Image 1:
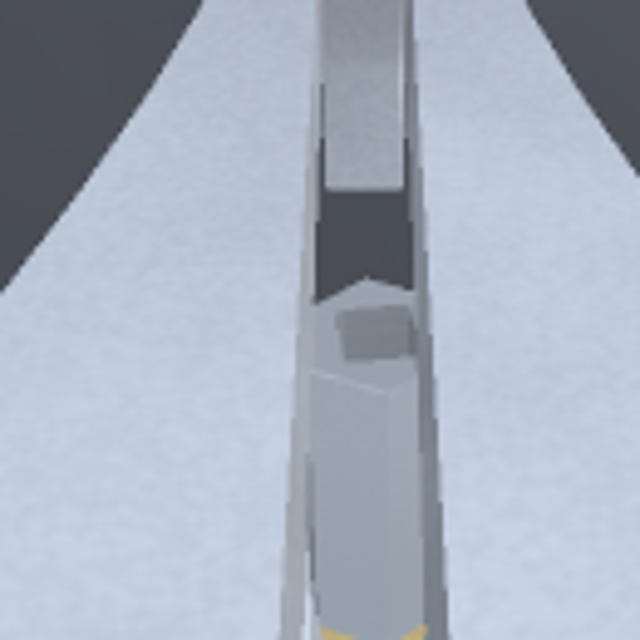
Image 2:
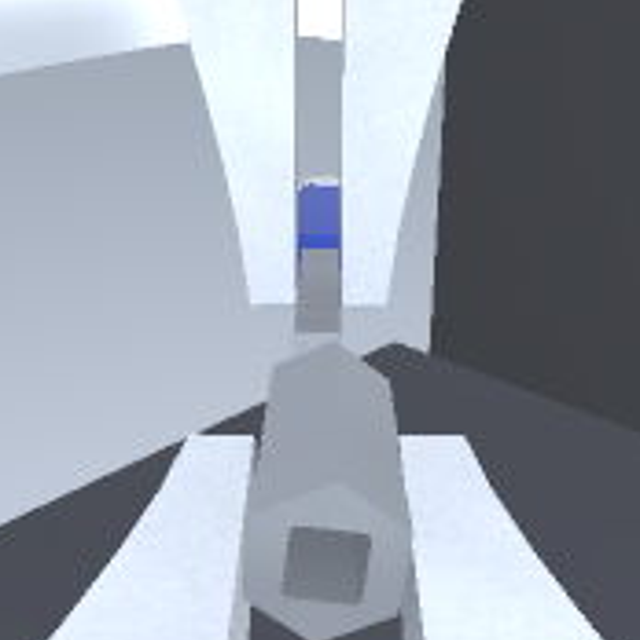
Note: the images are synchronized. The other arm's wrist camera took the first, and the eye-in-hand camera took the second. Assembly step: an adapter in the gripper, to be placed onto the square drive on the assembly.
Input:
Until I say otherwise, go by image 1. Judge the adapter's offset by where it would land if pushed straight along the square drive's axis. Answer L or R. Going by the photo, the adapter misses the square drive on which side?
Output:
R

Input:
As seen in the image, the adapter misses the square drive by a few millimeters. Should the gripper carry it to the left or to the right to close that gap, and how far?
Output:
To the left, 1.2 mm

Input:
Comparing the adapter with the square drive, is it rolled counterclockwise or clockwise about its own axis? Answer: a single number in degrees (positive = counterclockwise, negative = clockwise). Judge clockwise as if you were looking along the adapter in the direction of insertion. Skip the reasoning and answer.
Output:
-7

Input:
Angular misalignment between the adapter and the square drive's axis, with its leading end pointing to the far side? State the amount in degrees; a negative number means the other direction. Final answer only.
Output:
0

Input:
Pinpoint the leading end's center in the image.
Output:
(377, 333)

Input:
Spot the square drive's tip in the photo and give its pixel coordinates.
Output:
(364, 164)

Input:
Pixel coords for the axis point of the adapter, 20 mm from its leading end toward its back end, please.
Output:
(376, 476)

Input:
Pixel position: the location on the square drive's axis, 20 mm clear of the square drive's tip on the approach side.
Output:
(364, 339)

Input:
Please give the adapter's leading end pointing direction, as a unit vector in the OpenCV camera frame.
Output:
[0.00, -0.86, -0.50]

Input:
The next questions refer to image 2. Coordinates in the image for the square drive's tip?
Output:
(317, 356)

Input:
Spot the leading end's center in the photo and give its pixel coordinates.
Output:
(326, 403)

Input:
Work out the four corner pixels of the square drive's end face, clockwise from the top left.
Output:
(292, 332), (342, 332), (341, 379), (293, 379)

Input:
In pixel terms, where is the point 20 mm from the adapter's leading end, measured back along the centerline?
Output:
(326, 473)

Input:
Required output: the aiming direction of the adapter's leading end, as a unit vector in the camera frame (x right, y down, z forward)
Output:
[-0.01, -0.36, 0.93]

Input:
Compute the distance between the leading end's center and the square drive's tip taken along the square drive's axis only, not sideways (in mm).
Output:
19.0

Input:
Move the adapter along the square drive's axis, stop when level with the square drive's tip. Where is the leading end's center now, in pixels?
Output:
(326, 355)

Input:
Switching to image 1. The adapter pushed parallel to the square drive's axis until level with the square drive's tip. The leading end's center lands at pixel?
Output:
(378, 165)
